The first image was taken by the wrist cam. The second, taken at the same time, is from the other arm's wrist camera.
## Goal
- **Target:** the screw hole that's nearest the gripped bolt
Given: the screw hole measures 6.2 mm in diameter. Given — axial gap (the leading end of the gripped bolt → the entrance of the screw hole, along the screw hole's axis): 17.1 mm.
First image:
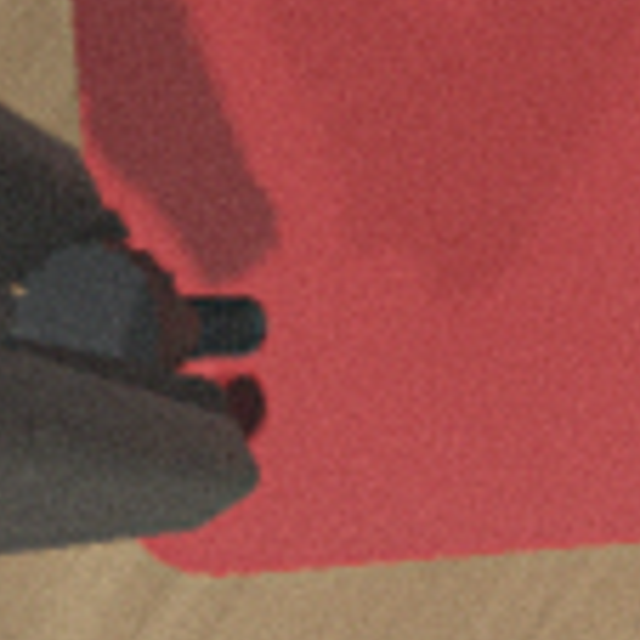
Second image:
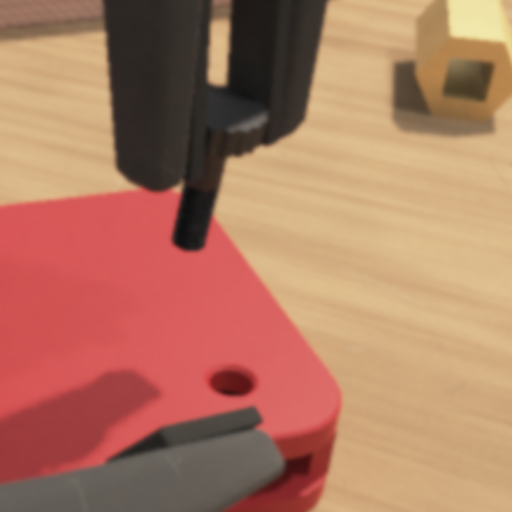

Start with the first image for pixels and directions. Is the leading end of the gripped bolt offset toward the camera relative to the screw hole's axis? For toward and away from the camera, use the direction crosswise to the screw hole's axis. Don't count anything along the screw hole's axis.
yes
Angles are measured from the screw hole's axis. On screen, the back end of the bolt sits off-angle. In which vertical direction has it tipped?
Down
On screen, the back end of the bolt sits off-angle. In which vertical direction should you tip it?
Up
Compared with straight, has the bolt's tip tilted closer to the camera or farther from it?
Closer to the camera.
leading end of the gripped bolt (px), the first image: [241, 325]
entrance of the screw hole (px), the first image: [229, 405]
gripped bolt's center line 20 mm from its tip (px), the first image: [93, 331]
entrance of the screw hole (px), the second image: [231, 380]
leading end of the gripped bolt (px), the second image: [187, 242]
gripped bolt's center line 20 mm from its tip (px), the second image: [218, 113]
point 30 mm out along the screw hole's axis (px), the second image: [256, 187]
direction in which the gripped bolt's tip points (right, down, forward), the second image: [-0.10, 0.78, 0.61]
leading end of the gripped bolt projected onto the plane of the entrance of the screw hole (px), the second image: [178, 344]
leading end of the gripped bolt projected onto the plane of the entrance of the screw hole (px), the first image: [328, 340]
